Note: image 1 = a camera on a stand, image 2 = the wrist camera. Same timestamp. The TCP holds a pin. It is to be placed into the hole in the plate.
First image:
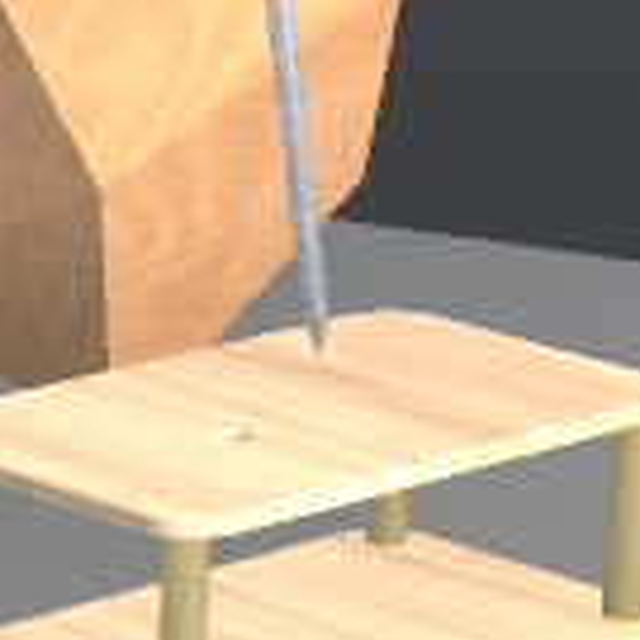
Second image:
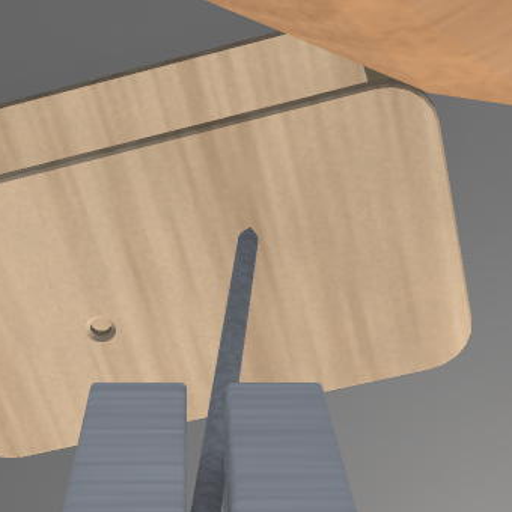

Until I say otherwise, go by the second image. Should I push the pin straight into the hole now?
Not yet. Swing the pin's back end 6 degrees right and 7 degrees away from the camera, pivoting on its tip. Shift the pin 22.2 mm left and 19.1 mm away from the camera. Then push it straight in.
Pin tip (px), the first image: [320, 353]
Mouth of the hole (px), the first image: [232, 434]
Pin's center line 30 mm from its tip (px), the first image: [289, 92]
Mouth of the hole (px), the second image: [100, 329]
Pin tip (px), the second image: [249, 228]
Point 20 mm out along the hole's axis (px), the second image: [93, 406]
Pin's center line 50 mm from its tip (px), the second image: [224, 395]
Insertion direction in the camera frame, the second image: [0.00, -0.59, 0.81]
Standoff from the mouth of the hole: 2.1 mm
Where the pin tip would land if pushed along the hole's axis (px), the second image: [249, 221]
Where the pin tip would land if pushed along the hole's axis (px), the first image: [319, 371]
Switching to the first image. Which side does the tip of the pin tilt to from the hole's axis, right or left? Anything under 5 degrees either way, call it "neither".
Right
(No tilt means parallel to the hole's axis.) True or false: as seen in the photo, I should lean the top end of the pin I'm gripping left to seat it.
False
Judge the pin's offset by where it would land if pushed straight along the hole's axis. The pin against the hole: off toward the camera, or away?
away
